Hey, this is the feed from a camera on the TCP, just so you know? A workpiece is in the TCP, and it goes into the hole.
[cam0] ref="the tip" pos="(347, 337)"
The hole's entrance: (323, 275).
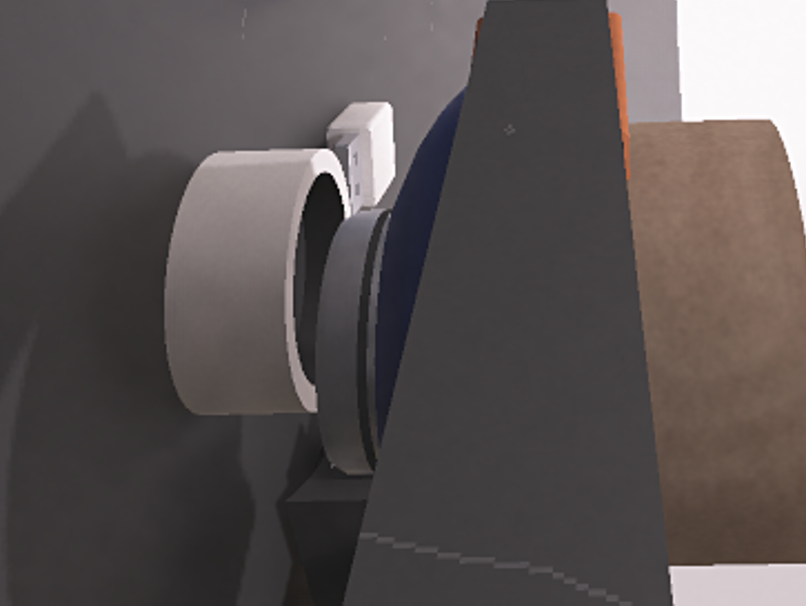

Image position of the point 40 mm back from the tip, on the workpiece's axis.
(704, 327)
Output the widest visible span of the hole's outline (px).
215 px
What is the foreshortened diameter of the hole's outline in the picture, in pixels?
54 px
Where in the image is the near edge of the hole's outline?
(293, 273)
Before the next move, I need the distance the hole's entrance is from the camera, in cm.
15.7 cm
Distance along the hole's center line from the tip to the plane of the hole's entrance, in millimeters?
10.6 mm
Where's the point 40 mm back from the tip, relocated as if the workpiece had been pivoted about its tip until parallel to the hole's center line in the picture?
(704, 327)
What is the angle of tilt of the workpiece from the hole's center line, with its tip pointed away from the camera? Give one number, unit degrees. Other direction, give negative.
0
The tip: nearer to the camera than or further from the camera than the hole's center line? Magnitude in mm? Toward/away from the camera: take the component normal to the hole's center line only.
Nearer, 28.1 mm
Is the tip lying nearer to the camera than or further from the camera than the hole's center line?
Nearer
